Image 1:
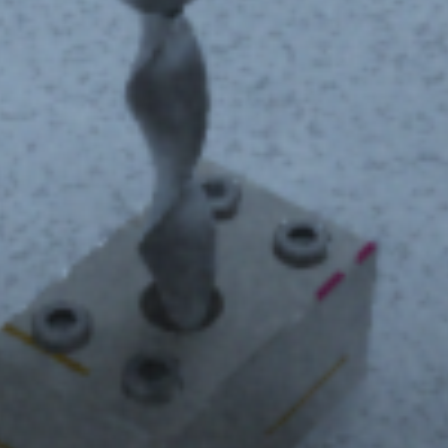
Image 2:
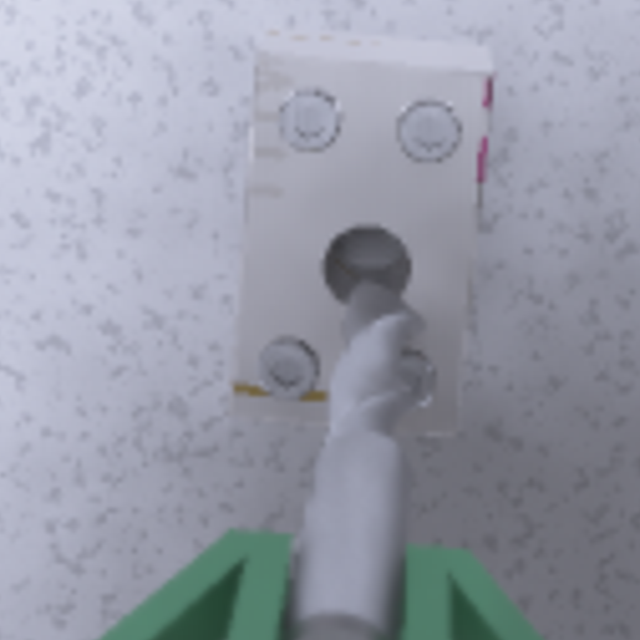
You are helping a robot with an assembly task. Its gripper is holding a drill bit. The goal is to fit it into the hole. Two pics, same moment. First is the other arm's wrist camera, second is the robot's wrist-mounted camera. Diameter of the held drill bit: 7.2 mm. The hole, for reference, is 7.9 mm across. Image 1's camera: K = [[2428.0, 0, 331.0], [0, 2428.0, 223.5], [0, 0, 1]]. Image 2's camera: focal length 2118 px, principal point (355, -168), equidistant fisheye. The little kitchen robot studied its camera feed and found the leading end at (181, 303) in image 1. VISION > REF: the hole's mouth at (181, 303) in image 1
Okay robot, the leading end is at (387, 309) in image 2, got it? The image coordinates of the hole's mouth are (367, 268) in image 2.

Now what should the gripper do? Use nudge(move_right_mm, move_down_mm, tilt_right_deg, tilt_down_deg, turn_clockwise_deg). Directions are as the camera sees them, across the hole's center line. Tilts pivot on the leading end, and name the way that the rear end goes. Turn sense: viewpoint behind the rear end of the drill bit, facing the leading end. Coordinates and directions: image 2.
nudge(-1.9, -3.0, 2, -4, 0)
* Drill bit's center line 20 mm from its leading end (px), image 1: (170, 141)
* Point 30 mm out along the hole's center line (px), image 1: (187, 47)
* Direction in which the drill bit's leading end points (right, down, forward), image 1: [0.01, 0.71, 0.70]
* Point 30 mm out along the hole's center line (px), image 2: (357, 361)
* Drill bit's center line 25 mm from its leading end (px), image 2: (372, 414)
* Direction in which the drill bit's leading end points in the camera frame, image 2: [0.06, -0.11, 0.99]
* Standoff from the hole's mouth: 3.3 mm
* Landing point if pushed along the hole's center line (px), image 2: (387, 300)
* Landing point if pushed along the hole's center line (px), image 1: (181, 329)
